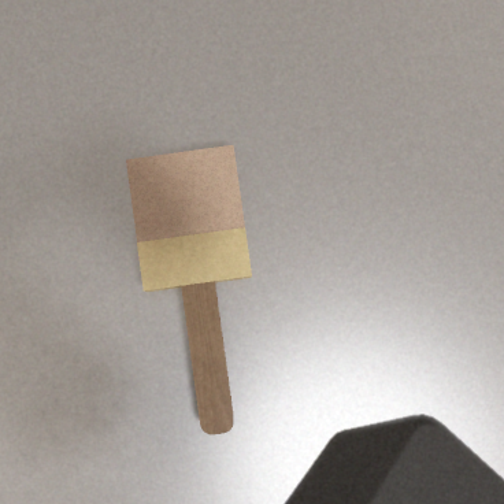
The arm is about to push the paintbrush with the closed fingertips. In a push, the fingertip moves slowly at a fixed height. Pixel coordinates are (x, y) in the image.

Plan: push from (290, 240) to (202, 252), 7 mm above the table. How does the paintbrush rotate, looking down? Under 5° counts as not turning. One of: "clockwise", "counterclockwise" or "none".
counterclockwise
